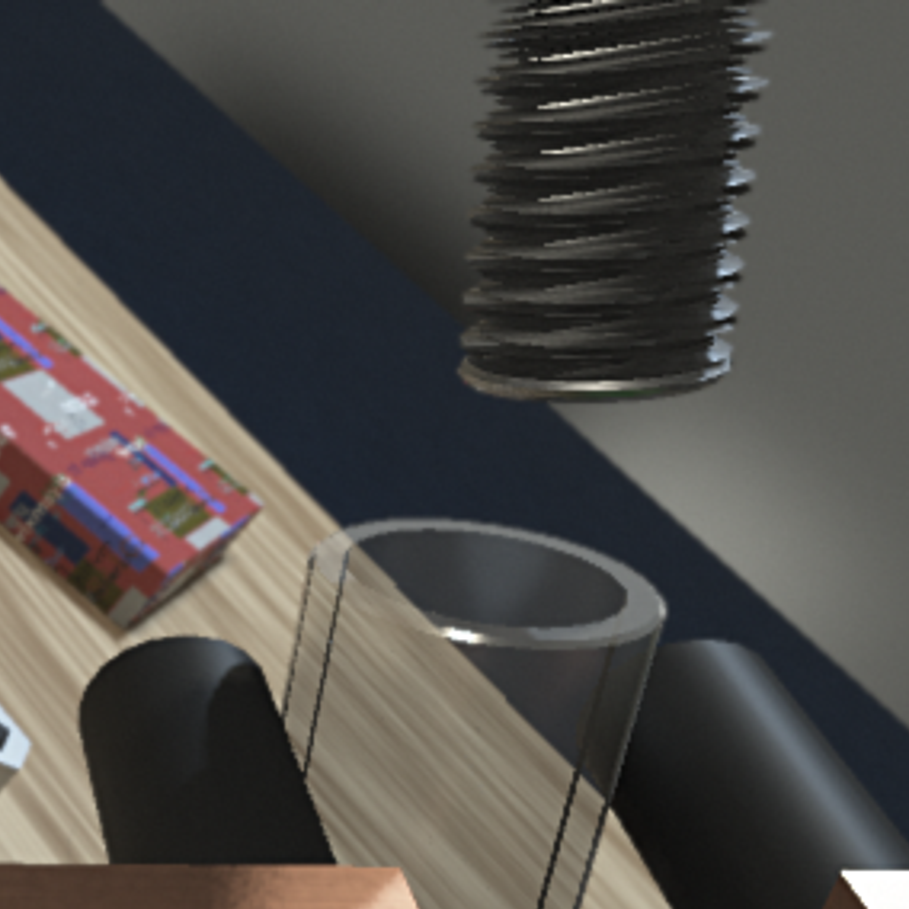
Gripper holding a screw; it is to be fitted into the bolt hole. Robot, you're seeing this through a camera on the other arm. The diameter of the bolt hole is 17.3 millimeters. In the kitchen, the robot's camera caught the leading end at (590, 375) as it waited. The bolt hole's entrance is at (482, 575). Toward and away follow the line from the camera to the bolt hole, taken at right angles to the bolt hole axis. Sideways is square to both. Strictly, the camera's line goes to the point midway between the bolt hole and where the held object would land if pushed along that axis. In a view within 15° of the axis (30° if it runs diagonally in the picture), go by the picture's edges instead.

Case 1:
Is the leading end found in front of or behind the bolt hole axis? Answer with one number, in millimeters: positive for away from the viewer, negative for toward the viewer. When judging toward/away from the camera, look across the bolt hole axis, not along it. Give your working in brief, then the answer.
Leading end at (590, 375), bolt hole at (482, 575)
Gap along the axis ≈ 12.3 mm
Pushed straight in, it lands at (544, 558)
Its miss has a component of 26.1 px away from the viewer
Scale that way ≈ 5.07 px/mm
Offset = 26.1 / 5.07 = 5.1 mm
Final answer: 5.1

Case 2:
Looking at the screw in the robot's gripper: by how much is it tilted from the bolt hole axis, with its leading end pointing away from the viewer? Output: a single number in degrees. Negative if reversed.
0

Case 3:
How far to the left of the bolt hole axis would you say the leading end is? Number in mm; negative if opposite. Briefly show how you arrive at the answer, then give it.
Leading end at (590, 375), bolt hole at (482, 575)
Gap along the axis ≈ 12.3 mm
Pushed straight in, it lands at (544, 558)
Its miss has a component of 56.5 px to the right
Scale that way ≈ 16.5 px/mm
Offset = 56.5 / 16.5 = 3.4 mm
Final answer: -3.4

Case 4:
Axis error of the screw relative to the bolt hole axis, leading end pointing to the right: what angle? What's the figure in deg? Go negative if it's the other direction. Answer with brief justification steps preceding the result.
Leading end at (590, 375)
20 mm back along its center line: (621, 32)
If it were straight, that would be at (676, 31)
The difference has a component of 54.0 px to the left
At about 18.91 px/mm, that's 54.0 / 18.91 = 2.9 mm
Its back end leans asin(2.9 / 20) = 8° that way, so its leading end points to the right
Final answer: 8

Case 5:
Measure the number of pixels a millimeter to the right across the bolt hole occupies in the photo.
16.6

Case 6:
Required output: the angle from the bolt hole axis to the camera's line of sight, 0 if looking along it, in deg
71

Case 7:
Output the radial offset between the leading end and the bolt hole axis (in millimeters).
6.2
